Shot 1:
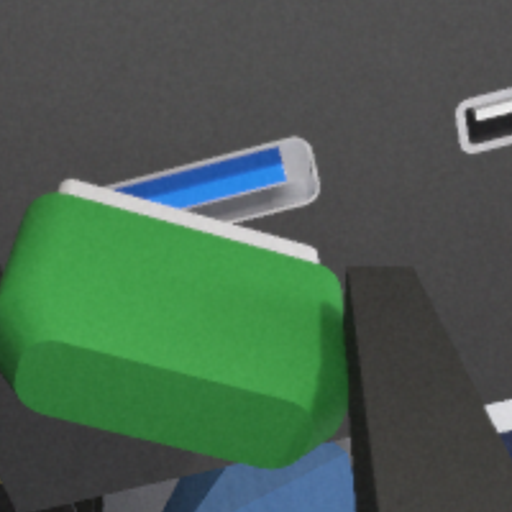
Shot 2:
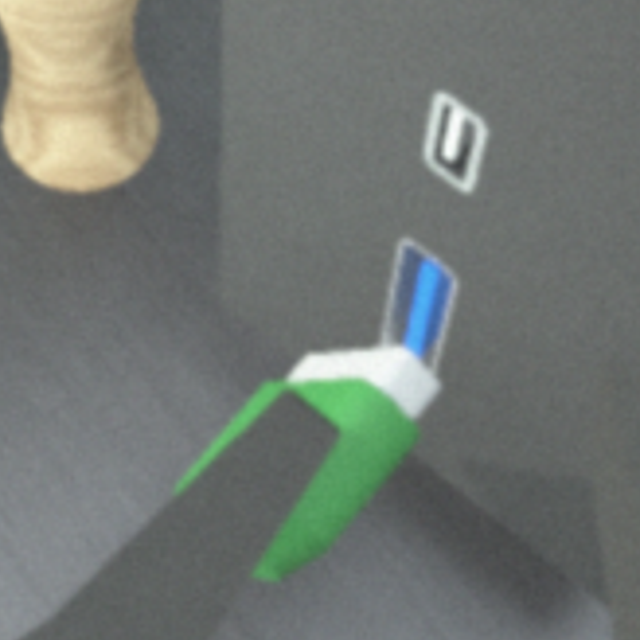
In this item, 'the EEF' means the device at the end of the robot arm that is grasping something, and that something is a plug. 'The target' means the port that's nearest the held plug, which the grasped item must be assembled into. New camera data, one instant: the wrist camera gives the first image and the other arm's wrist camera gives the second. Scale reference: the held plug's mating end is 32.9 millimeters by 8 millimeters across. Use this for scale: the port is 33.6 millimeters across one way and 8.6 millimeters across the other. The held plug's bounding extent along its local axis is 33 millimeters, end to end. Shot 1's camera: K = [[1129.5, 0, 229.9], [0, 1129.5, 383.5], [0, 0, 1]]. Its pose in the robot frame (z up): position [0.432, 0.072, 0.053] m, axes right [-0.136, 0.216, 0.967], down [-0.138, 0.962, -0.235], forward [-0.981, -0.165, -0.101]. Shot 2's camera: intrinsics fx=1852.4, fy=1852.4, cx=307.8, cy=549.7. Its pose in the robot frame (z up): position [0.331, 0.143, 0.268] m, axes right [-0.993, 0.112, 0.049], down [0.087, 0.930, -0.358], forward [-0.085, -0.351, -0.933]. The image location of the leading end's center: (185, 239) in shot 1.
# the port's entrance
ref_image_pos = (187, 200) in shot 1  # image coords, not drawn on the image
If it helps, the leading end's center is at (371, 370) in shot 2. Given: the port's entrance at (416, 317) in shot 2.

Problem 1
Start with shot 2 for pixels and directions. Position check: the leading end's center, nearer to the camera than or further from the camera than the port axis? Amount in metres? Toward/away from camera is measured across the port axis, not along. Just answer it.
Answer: 0.000 m
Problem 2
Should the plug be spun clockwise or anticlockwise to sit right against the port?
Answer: anticlockwise
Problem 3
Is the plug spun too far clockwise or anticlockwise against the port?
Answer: clockwise
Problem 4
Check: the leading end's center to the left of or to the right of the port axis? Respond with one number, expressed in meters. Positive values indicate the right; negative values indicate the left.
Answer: 0.001
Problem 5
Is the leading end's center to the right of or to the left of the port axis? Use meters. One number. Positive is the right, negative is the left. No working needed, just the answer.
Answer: 0.001
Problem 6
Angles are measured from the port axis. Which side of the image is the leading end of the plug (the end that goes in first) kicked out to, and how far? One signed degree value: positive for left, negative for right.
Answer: 3°
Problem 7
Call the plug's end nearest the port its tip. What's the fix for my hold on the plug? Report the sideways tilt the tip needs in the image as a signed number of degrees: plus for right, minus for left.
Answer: 3°
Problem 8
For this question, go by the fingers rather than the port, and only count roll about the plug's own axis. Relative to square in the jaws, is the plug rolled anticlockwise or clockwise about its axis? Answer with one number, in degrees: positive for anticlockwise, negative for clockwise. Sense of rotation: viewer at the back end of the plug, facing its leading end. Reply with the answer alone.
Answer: -18
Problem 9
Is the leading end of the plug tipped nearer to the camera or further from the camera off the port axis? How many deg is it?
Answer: Nearer, 4 deg
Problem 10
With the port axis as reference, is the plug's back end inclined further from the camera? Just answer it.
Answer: Yes
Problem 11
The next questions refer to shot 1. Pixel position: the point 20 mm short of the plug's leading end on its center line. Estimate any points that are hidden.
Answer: (174, 331)
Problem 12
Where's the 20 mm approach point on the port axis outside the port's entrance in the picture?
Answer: (190, 273)
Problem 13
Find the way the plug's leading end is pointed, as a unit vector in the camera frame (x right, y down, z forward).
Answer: [0.03, -0.61, 0.80]
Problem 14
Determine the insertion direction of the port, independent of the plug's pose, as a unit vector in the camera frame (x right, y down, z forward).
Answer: [-0.05, -0.56, 0.83]
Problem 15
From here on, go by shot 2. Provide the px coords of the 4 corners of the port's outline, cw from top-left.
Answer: (404, 238), (455, 276), (427, 389), (382, 354)
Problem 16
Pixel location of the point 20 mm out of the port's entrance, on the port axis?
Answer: (324, 414)
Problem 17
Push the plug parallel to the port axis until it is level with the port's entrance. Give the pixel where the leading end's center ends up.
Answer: (418, 321)
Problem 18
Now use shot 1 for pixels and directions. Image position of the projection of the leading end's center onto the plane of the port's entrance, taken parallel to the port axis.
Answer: (184, 204)
